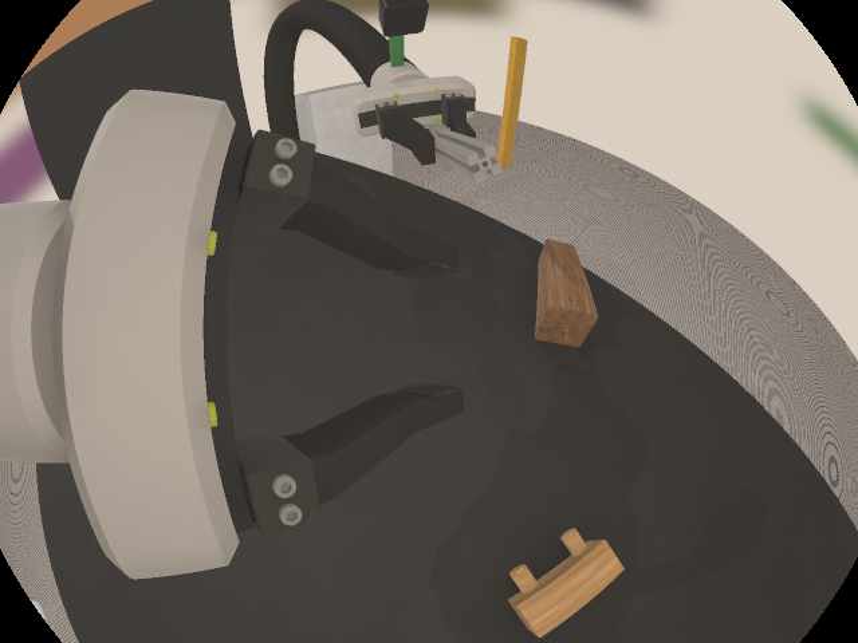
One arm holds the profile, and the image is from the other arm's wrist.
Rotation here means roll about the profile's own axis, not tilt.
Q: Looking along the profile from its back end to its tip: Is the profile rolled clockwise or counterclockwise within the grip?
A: Clockwise

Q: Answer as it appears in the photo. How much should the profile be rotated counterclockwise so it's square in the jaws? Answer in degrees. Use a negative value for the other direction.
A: -17

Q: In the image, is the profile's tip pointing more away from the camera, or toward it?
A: Toward

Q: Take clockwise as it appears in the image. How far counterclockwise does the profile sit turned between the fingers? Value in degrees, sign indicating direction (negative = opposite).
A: 17
